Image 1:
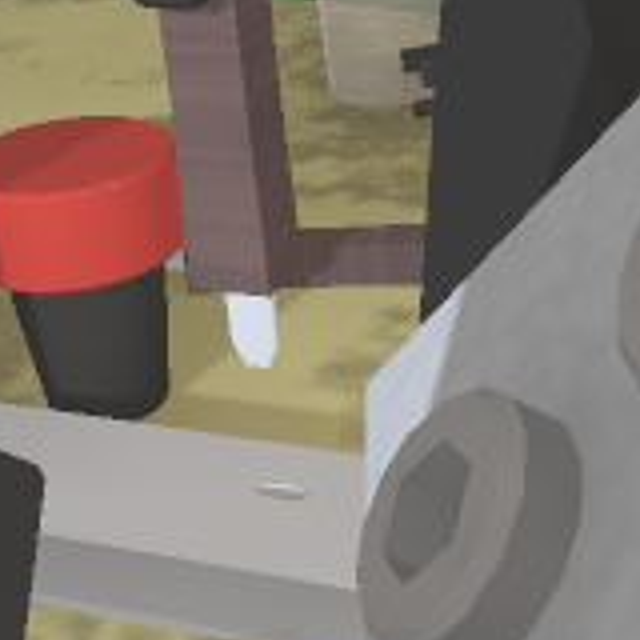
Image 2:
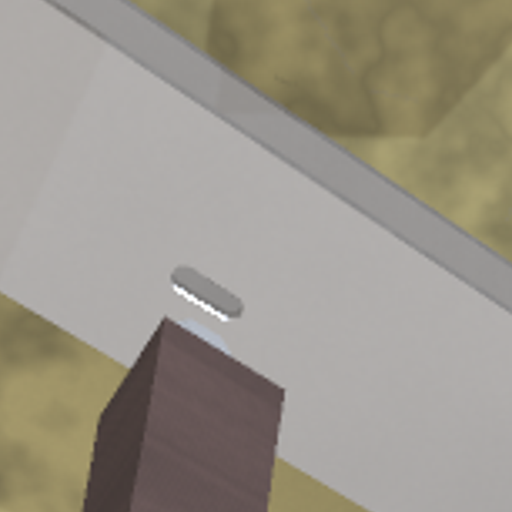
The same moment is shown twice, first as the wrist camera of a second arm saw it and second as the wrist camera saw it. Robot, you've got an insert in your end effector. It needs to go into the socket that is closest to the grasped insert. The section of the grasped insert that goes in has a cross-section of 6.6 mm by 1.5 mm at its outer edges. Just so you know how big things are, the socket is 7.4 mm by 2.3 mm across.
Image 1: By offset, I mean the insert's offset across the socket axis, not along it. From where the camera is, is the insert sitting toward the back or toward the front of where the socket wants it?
front

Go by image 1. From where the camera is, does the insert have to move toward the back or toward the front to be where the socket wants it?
back

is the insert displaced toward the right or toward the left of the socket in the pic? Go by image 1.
toward the left

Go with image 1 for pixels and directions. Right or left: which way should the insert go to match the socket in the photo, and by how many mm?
Right, 1.0 mm
